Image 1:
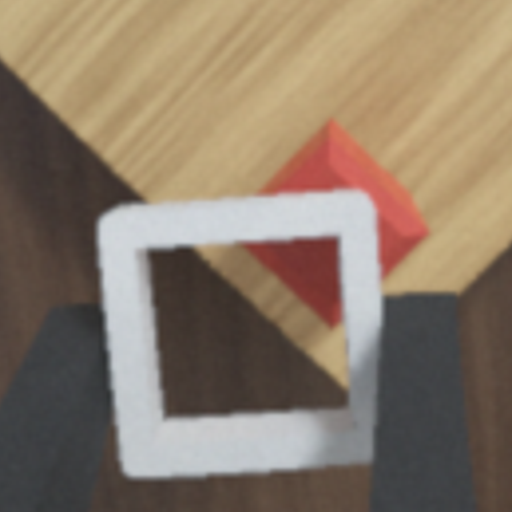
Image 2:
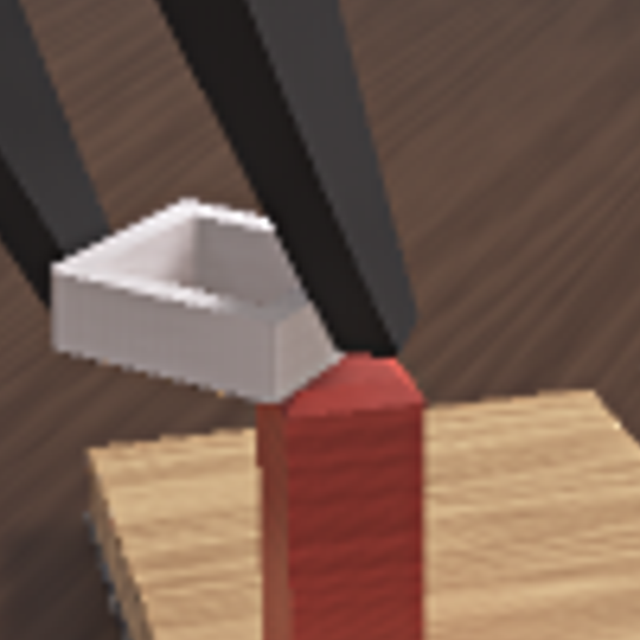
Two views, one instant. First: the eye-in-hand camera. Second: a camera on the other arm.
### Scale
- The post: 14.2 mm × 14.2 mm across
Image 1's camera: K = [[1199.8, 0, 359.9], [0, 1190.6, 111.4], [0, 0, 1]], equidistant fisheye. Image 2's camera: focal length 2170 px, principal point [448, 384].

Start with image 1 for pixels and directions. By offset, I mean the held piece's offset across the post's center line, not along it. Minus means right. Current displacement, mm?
8 mm
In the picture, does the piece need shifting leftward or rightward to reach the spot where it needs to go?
It needs shifting rightward.
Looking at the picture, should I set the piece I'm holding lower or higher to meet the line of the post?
higher
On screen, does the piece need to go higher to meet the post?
Yes
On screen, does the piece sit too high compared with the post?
No
